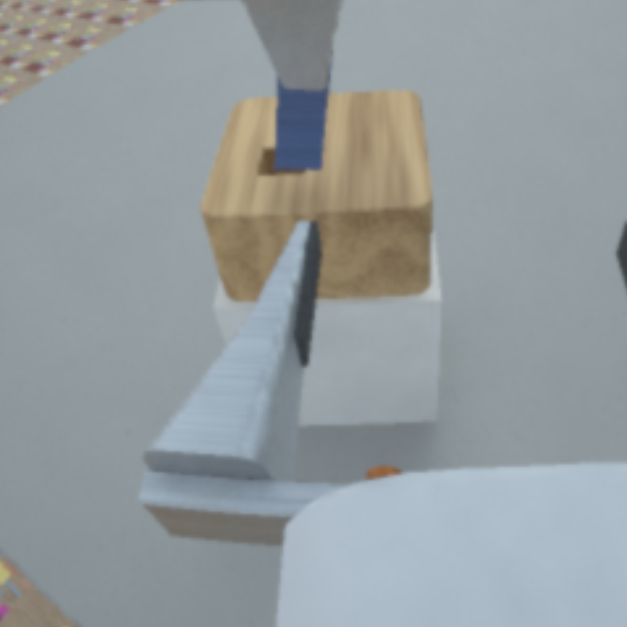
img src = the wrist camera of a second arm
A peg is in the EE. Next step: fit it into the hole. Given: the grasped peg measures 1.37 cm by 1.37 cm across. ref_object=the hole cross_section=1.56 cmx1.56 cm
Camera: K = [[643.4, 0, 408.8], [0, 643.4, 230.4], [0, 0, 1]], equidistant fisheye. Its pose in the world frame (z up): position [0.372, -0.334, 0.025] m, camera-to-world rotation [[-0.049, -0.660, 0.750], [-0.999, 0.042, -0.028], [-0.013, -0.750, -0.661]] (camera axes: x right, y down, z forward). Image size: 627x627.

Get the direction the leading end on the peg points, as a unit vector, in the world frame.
[0.11, 0.16, -0.98]

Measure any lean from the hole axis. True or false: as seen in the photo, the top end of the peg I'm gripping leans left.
False

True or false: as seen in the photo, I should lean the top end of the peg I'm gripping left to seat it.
True

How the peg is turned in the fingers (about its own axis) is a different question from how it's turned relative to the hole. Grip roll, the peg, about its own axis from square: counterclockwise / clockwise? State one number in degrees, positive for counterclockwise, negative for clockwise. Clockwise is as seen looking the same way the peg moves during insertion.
7.2

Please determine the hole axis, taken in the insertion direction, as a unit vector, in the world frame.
[0.00, 0.00, -1.00]

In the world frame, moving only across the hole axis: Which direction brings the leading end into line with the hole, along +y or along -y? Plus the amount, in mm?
+y, 7 mm

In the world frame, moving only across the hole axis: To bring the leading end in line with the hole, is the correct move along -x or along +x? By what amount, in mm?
+x, 14 mm

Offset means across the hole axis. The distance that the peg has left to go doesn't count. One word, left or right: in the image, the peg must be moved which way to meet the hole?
left

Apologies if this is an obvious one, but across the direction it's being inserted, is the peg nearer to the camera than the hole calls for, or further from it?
nearer

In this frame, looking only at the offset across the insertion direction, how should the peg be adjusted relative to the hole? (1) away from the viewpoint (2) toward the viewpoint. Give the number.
1
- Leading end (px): (298, 154)
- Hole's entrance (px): (283, 159)
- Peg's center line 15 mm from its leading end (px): (300, 115)
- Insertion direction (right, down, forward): [0.01, 0.75, 0.66]
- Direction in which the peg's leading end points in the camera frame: [-0.16, 0.67, 0.72]
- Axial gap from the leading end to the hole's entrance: 11 mm
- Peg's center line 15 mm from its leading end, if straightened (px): (292, 111)
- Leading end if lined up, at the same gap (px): (279, 131)
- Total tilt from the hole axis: 11.4 deg
